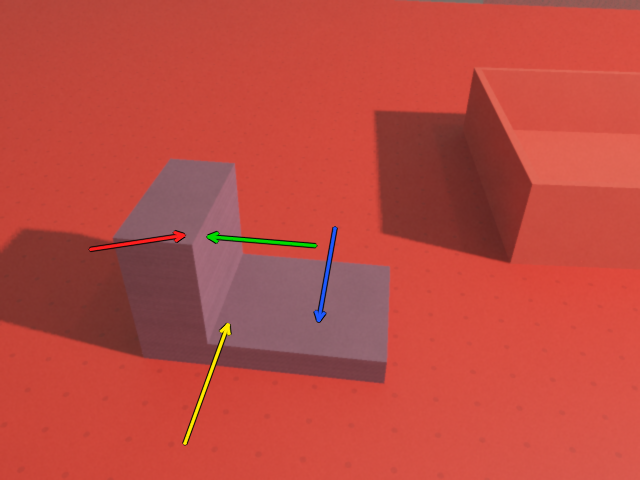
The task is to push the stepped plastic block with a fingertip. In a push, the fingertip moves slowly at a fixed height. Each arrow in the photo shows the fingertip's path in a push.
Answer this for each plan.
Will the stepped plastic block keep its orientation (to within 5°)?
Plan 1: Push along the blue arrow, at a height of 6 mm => No.
